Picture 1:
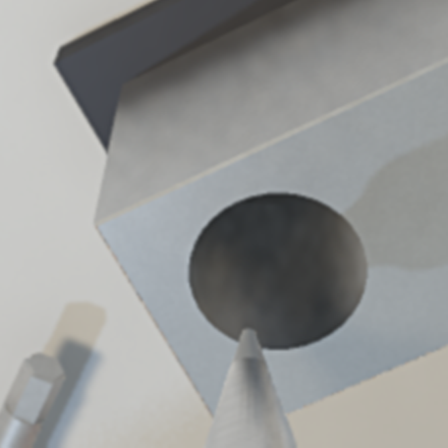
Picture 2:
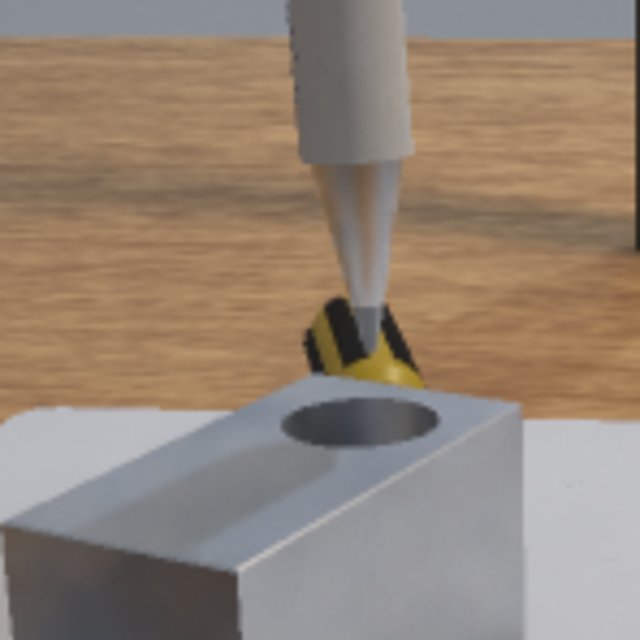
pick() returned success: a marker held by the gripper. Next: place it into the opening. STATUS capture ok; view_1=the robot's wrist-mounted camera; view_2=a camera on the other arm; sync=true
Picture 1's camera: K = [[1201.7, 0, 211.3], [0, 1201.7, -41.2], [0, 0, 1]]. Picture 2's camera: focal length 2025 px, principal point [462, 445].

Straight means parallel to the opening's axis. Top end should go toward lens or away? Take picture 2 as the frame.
toward
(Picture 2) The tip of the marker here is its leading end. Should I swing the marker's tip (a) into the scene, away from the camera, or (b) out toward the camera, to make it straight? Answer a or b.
a
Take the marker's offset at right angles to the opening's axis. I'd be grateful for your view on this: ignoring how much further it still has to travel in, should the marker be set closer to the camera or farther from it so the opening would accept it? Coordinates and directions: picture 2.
closer
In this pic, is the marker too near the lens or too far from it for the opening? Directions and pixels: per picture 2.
Too far
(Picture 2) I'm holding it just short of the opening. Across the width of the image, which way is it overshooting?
To the right.
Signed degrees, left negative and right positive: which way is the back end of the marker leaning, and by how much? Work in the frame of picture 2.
-2°
